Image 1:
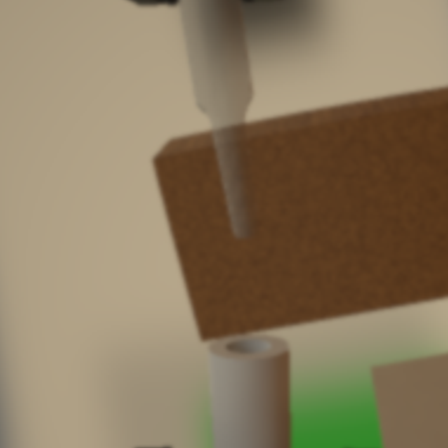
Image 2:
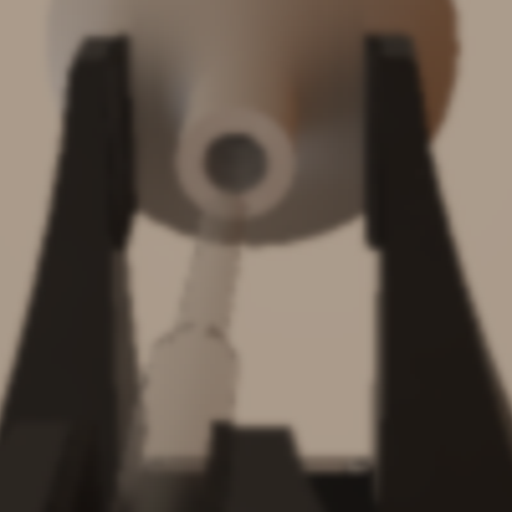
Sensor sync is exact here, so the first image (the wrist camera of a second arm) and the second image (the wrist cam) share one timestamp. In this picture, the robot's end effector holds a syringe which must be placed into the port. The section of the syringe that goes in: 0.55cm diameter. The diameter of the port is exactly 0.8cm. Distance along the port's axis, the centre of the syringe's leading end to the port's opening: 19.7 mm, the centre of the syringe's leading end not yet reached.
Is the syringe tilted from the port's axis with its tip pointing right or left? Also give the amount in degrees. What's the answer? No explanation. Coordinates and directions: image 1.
Right, 8°
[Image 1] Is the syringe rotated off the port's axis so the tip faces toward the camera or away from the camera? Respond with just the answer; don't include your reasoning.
Away
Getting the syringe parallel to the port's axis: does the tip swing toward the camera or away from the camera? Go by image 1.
Toward
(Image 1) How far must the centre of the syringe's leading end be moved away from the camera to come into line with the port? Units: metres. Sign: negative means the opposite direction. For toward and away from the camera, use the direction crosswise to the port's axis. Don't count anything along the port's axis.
-0.002
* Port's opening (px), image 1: [248, 346]
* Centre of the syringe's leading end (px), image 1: [247, 232]
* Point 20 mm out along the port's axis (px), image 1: [245, 232]
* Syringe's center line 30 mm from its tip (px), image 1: [218, 61]
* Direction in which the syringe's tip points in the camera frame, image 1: [0.09, 0.82, 0.56]
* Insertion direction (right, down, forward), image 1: [0.00, 0.97, 0.25]
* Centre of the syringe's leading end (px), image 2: [227, 206]
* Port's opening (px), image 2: [235, 163]
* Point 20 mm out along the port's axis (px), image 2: [227, 223]
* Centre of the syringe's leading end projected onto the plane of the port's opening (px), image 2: [235, 148]
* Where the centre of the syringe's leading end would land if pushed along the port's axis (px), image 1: [250, 342]
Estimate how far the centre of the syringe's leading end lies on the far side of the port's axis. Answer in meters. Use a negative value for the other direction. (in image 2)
-0.002
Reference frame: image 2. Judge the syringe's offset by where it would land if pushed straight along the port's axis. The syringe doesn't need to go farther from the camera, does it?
Yes, it does.
